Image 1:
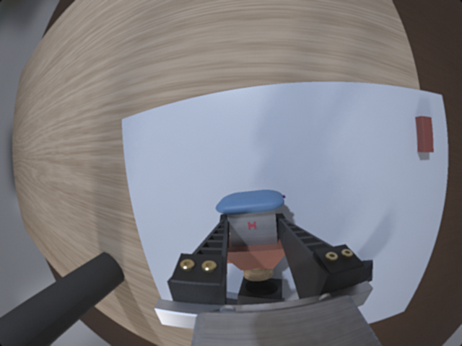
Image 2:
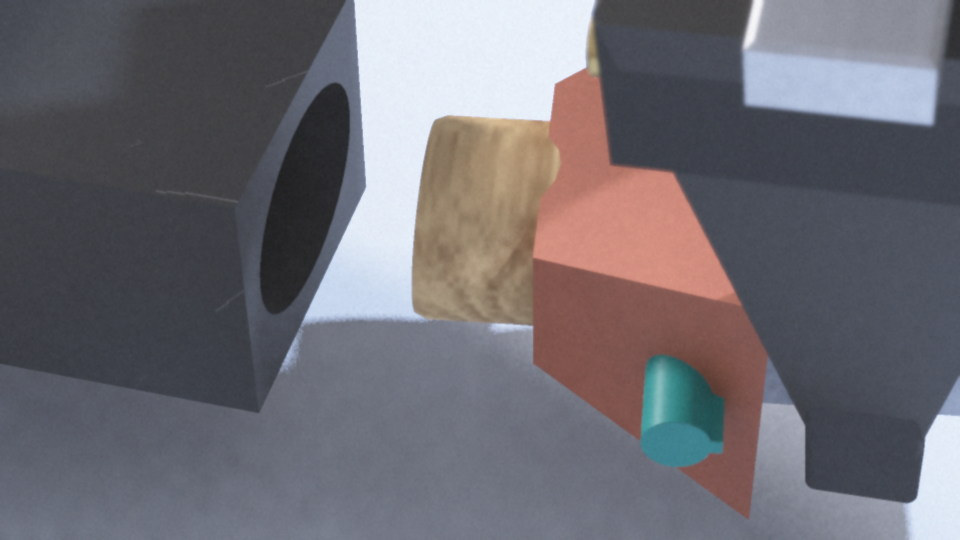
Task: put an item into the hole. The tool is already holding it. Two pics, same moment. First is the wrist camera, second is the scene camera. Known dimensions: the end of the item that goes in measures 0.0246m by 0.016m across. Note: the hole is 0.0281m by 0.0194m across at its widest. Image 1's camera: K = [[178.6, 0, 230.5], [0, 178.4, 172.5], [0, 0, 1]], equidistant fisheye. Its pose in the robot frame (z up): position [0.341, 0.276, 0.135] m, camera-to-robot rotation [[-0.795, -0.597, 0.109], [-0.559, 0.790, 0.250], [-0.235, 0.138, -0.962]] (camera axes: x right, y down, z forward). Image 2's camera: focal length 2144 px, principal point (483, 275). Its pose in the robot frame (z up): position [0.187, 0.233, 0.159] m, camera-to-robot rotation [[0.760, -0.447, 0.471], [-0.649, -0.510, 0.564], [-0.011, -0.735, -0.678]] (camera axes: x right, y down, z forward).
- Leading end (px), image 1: (258, 275)
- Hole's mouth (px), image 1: (261, 287)
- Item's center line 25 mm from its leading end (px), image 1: (256, 250)
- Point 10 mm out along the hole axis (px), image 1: (262, 278)
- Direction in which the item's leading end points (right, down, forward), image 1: [0.14, 0.98, 0.11]
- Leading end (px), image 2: (426, 214)
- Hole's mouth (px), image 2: (307, 196)
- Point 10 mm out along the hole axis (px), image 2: (403, 212)
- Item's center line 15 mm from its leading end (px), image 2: (575, 223)
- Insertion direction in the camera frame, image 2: [-0.97, -0.17, 0.20]
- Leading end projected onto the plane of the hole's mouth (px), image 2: (321, 196)
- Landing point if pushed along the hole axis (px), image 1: (257, 284)

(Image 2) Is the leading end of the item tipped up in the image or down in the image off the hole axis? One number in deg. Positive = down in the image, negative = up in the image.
6

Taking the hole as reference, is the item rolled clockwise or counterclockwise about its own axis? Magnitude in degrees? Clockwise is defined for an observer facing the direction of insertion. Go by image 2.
3 degrees counterclockwise

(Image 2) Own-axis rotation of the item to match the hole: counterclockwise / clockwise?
Clockwise

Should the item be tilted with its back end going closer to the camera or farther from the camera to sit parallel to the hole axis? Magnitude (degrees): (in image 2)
7 degrees closer

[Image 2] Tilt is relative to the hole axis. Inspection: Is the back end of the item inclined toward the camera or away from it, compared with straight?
The back end is inclined 7° away from the camera.

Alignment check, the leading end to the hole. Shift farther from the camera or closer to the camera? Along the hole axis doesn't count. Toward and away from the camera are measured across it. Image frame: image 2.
Closer

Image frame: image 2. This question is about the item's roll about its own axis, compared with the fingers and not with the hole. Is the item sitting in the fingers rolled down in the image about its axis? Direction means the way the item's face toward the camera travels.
No

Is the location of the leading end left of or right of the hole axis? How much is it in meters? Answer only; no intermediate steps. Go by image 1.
0.004 m left
